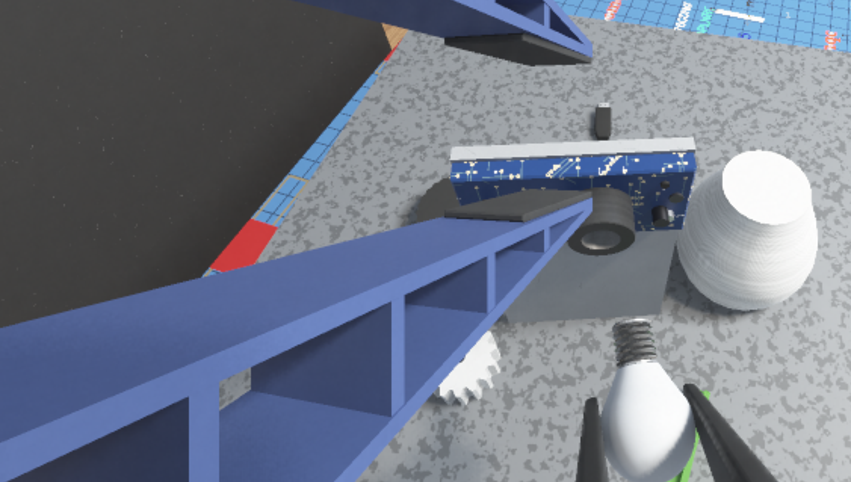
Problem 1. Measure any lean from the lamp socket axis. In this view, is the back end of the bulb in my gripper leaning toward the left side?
No
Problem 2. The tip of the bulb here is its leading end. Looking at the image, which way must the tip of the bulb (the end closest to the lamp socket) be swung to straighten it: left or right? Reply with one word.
right
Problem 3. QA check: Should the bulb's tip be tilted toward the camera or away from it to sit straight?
The tip should be tilted 5° away from the camera.
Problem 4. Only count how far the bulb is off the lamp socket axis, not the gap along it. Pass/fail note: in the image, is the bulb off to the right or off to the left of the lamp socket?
Off to the right
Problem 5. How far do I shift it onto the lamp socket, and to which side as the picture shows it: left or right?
8.5 mm to the left
